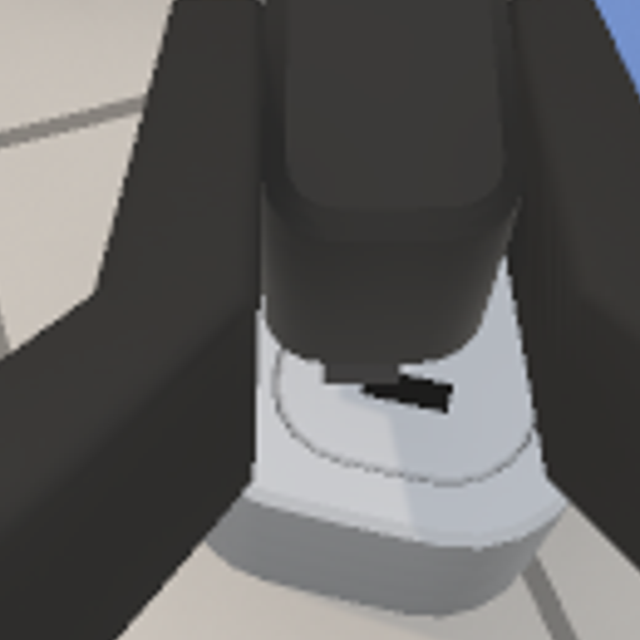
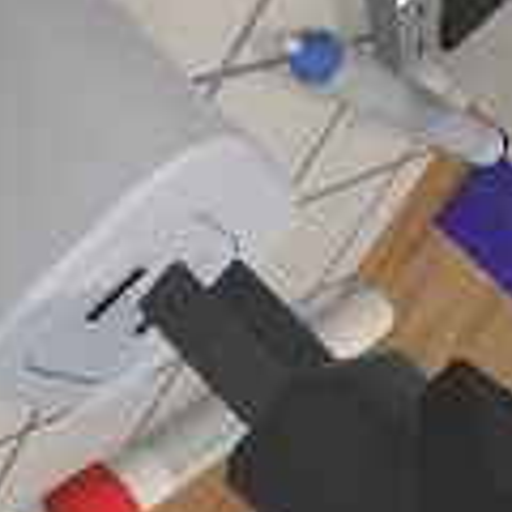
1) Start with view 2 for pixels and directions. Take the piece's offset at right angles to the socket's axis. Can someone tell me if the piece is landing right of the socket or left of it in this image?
It's landing right of it.
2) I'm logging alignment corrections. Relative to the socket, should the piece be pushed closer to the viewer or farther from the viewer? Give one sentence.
It should be pushed farther from the viewer.
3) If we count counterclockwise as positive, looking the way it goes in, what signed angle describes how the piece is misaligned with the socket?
15°
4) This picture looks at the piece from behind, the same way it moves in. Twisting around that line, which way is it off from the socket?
Counterclockwise.
